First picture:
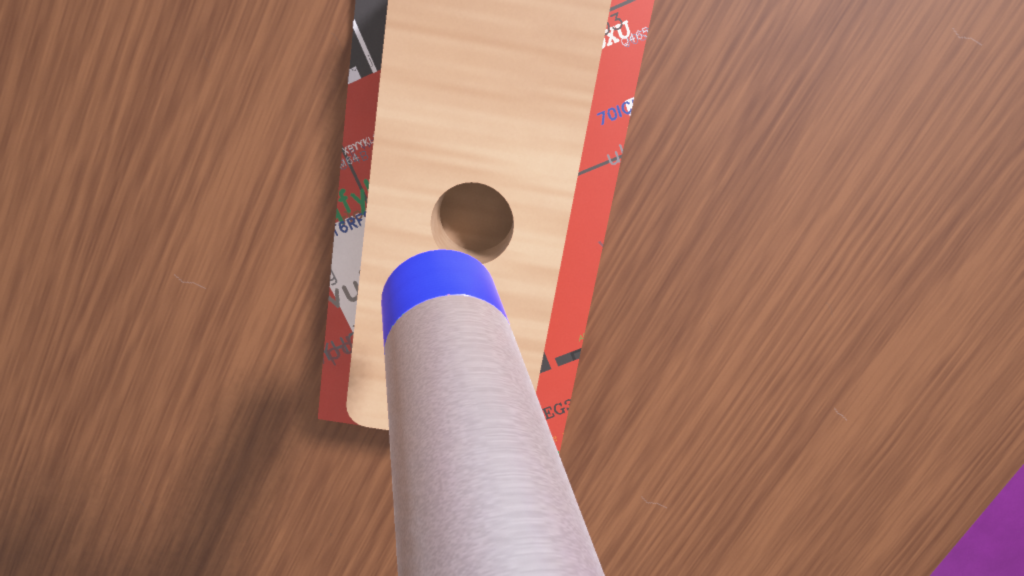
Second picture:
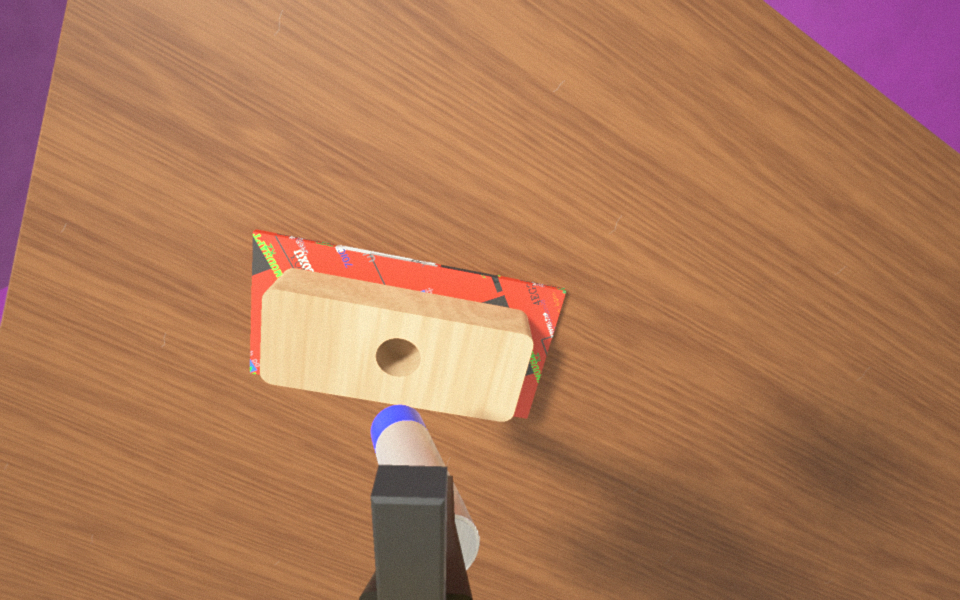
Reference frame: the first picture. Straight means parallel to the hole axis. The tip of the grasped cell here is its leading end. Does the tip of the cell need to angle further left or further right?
Further right

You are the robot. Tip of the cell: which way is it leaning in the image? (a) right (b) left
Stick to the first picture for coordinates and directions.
b

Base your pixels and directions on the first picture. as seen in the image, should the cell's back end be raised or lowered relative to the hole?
it should be raised.

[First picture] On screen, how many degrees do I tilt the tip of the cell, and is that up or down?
17.4°, down

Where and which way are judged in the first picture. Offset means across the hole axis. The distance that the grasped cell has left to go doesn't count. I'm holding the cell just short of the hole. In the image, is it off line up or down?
down

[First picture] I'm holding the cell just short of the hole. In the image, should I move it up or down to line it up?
up

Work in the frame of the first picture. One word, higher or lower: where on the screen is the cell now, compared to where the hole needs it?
lower

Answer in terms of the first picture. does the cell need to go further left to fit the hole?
no
